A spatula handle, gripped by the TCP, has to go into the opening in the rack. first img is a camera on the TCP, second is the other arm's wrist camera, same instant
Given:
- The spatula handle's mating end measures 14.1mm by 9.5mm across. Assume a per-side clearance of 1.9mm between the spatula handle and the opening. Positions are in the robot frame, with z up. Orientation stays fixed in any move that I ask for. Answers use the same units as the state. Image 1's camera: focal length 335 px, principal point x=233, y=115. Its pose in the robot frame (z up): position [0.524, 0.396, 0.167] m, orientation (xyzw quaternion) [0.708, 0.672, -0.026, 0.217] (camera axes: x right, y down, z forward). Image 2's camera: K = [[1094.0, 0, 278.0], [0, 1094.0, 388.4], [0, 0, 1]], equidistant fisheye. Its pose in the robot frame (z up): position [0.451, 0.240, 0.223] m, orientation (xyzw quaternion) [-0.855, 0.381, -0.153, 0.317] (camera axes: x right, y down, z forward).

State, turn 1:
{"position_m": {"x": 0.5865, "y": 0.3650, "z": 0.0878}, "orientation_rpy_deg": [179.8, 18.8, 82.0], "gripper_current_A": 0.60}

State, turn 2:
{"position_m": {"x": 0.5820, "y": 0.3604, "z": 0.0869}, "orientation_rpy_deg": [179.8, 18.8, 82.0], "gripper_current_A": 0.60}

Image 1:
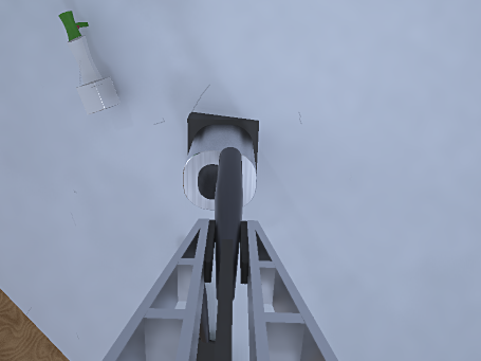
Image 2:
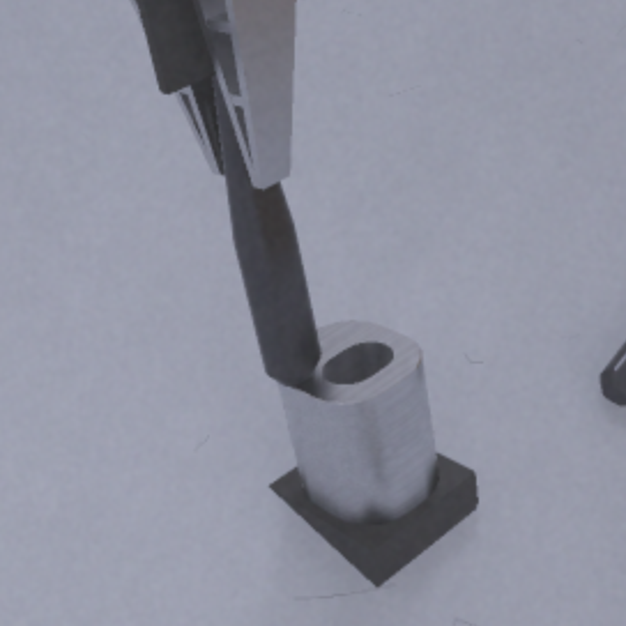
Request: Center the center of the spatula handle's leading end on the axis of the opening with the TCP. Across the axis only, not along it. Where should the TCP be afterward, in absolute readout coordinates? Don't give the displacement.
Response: {"x": 0.5930, "y": 0.3516, "z": 0.0894}
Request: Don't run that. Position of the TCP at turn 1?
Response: {"x": 0.5865, "y": 0.3650, "z": 0.0878}
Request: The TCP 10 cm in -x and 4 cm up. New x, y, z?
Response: {"x": 0.4820, "y": 0.3604, "z": 0.1269}
